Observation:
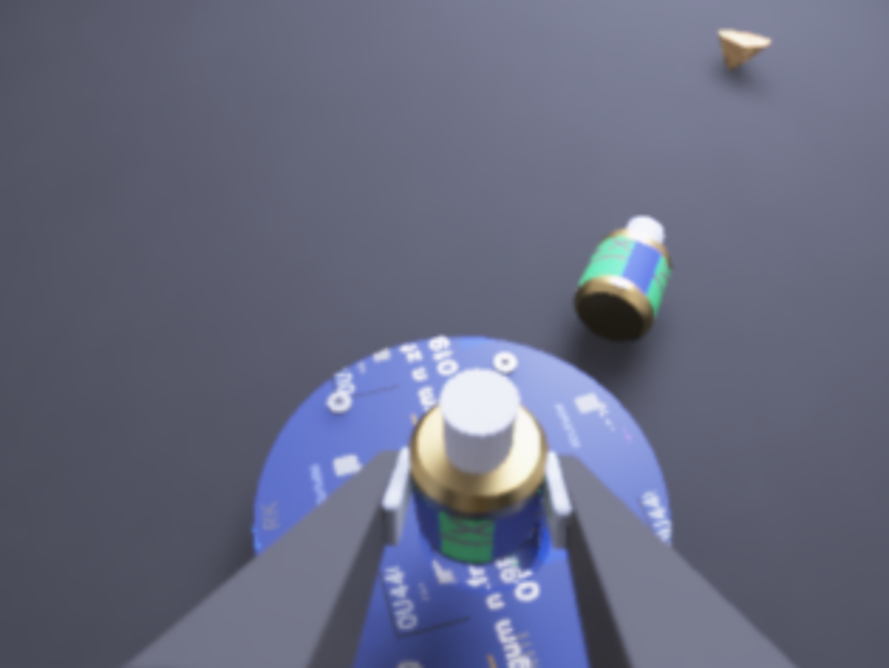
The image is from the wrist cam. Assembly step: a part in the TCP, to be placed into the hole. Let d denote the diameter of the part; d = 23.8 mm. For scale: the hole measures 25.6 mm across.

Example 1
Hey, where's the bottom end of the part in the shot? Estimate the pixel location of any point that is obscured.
[476, 514]
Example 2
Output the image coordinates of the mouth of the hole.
[485, 530]
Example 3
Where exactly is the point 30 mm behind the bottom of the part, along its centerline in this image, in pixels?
[478, 433]
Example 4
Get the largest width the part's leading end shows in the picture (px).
100 px
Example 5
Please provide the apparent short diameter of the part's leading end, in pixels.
88 px
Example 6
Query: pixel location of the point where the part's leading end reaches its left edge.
[427, 509]
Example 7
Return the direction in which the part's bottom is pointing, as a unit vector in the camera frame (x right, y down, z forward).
[0.01, 0.67, 0.75]
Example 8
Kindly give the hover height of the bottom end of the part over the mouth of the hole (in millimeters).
16 mm
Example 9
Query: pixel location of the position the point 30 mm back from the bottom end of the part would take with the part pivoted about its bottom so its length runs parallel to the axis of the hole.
[483, 442]
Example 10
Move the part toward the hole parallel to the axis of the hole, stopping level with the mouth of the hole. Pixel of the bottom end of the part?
[474, 542]
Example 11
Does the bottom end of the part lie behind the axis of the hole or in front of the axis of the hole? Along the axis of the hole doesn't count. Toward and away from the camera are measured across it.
in front
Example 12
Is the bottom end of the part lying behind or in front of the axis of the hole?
in front
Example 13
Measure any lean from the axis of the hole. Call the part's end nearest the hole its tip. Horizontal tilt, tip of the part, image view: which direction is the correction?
Left
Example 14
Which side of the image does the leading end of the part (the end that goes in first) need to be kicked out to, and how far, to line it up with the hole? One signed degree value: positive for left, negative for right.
2°
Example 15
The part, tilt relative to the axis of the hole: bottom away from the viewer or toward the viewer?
toward
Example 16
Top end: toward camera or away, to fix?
toward
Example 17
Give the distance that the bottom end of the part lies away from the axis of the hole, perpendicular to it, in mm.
4 mm
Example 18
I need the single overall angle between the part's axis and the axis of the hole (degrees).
3°
